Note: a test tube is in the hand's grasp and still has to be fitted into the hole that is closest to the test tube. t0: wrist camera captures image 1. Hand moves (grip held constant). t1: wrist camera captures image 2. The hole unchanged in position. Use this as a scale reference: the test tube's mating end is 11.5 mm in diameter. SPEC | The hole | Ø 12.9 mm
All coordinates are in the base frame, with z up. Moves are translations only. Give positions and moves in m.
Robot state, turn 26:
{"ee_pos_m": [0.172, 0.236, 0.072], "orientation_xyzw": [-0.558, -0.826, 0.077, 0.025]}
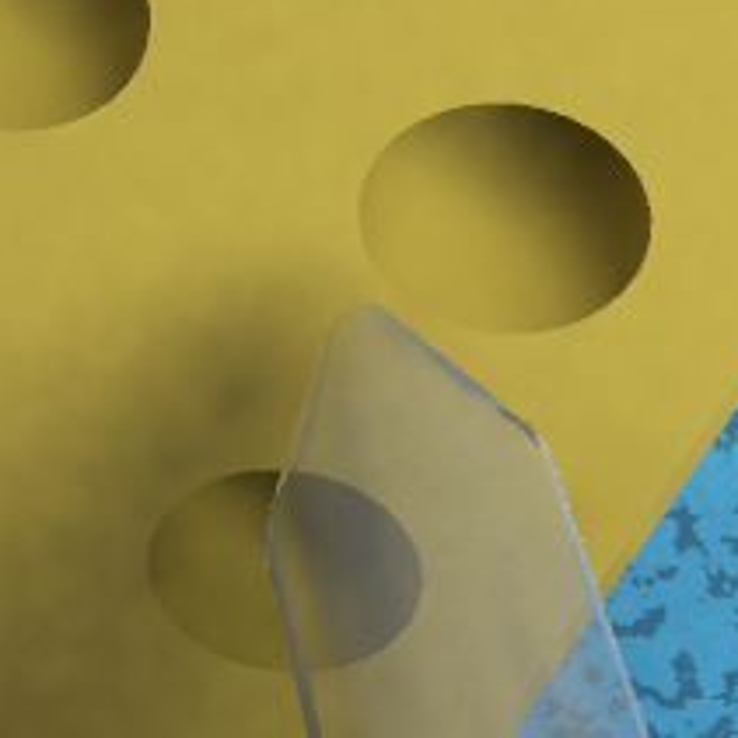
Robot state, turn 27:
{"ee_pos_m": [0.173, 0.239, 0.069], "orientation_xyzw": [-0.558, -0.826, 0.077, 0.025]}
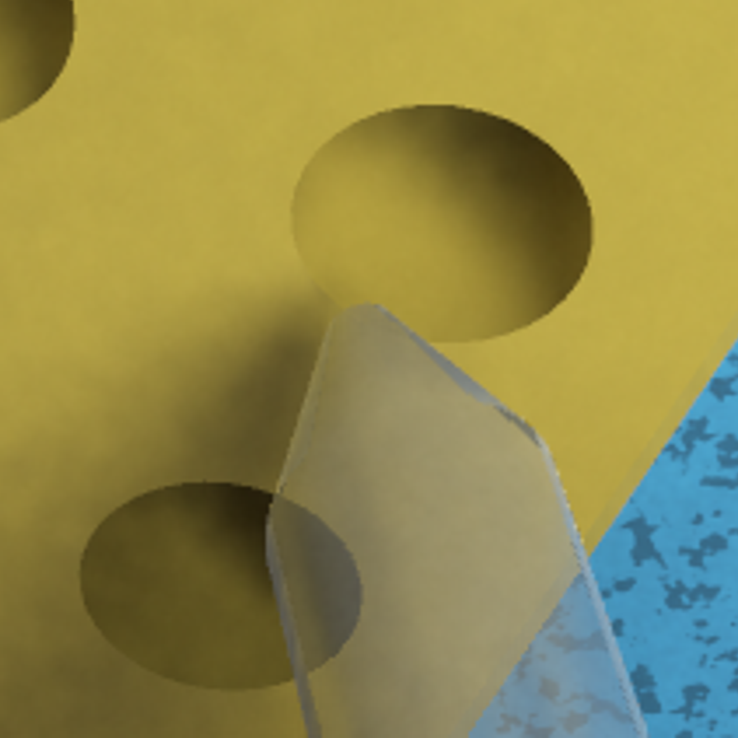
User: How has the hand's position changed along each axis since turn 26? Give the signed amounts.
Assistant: [0.001, 0.003, -0.003]

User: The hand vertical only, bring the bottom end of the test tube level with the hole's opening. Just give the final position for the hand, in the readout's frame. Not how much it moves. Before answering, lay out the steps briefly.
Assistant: Now at [0.173, 0.239, 0.069]
Move by [0.000, 0.000, -0.004]
x: 0.173 + 0.000 = 0.173
y: 0.239 + 0.000 = 0.239
z: 0.069 - 0.004 = 0.065
=> [0.173, 0.239, 0.065]

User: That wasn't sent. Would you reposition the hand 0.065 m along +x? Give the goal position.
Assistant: [0.238, 0.239, 0.069]
